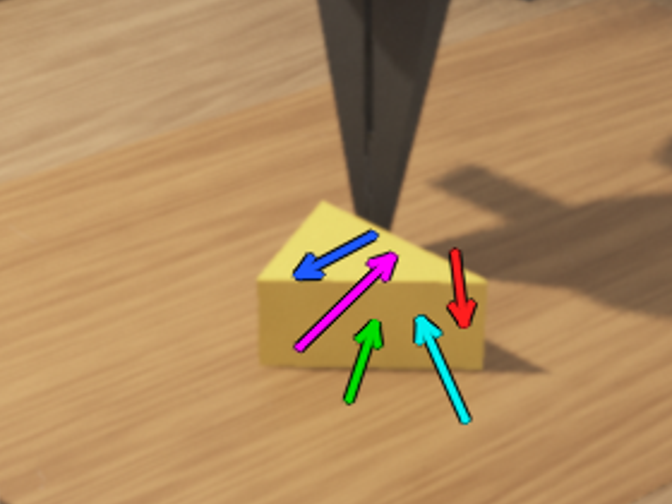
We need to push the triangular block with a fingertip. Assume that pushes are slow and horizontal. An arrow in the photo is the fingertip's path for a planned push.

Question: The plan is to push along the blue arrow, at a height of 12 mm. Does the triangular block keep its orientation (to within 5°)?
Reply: No.
